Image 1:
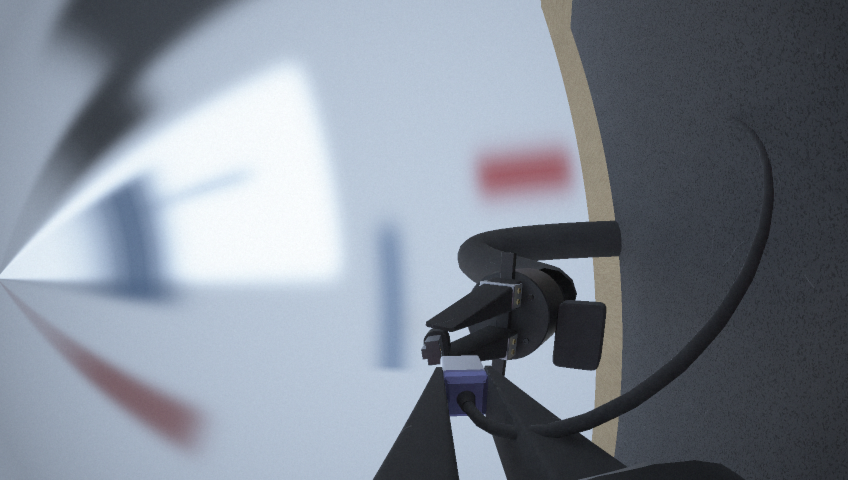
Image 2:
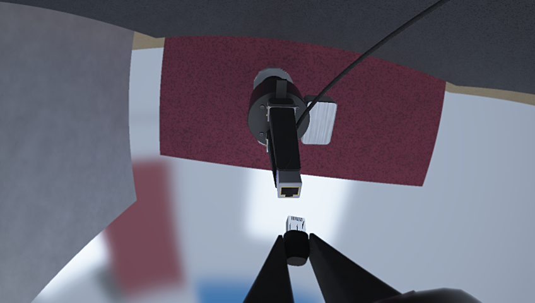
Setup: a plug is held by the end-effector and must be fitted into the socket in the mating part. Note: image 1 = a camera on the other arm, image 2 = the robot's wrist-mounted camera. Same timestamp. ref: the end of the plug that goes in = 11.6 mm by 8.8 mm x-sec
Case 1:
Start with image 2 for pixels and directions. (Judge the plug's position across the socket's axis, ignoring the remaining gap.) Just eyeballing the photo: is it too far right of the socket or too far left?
It's too far right.
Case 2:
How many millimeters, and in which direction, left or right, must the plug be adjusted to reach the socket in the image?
1.0 mm, left
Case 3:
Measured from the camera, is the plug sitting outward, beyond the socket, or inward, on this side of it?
Outward
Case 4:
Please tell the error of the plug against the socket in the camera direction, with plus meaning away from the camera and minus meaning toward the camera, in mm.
+10.7 mm
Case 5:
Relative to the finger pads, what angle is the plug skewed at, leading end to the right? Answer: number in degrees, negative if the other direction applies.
5
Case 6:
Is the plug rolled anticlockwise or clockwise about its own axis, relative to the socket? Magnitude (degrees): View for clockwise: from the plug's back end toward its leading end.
Clockwise, 9°
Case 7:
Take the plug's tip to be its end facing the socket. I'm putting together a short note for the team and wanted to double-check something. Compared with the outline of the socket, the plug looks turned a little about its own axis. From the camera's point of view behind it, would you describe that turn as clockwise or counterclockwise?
Clockwise
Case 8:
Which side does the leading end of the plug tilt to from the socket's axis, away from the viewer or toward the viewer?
Away
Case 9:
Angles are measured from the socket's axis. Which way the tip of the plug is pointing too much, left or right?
It points too much to the right.
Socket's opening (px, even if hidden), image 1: [459, 373]
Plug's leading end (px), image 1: [433, 353]
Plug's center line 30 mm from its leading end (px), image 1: [438, 340]
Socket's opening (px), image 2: [289, 191]
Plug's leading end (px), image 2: [295, 219]
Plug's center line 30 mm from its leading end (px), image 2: [296, 255]
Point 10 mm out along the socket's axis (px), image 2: [291, 201]
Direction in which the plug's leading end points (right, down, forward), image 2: [0.08, -0.45, 0.89]
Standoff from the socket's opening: 17.7 mm
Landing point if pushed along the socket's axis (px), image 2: [292, 200]
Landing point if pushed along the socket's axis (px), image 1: [434, 367]
